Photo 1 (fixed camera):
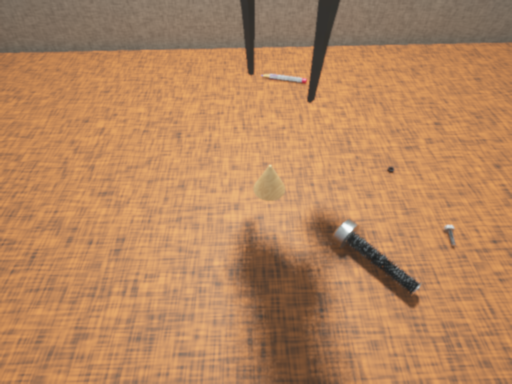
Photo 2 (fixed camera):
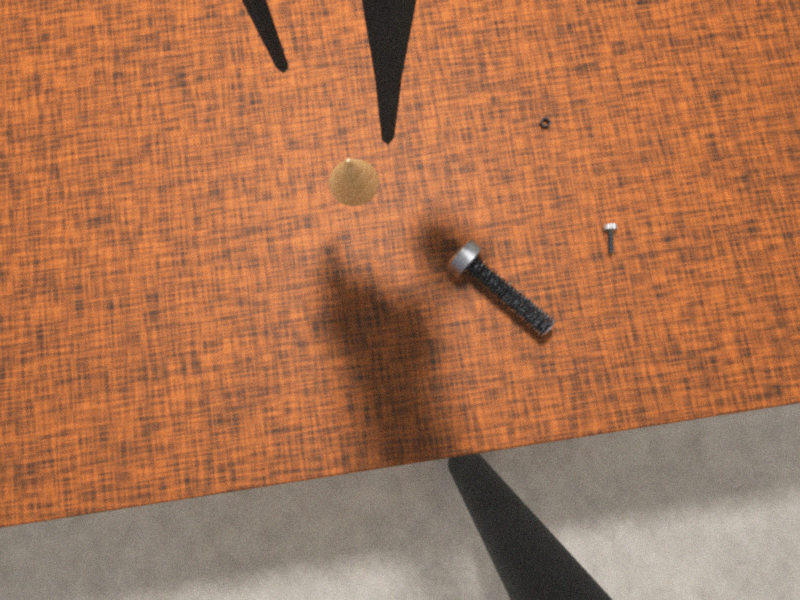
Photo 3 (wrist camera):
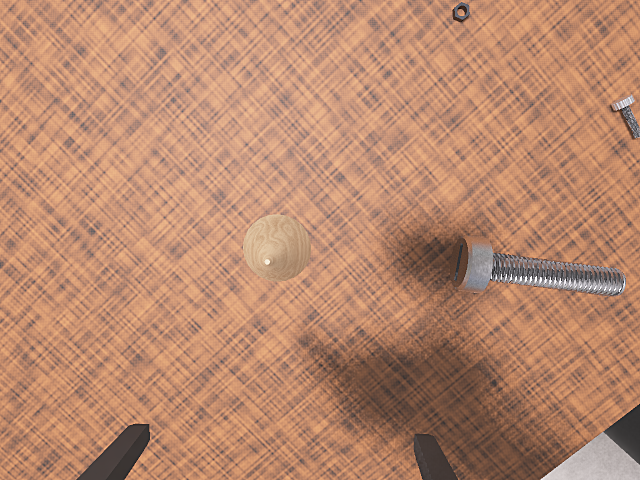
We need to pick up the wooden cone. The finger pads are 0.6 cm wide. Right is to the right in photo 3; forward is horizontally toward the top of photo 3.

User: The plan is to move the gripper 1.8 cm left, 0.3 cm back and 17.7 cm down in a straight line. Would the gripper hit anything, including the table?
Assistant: No.
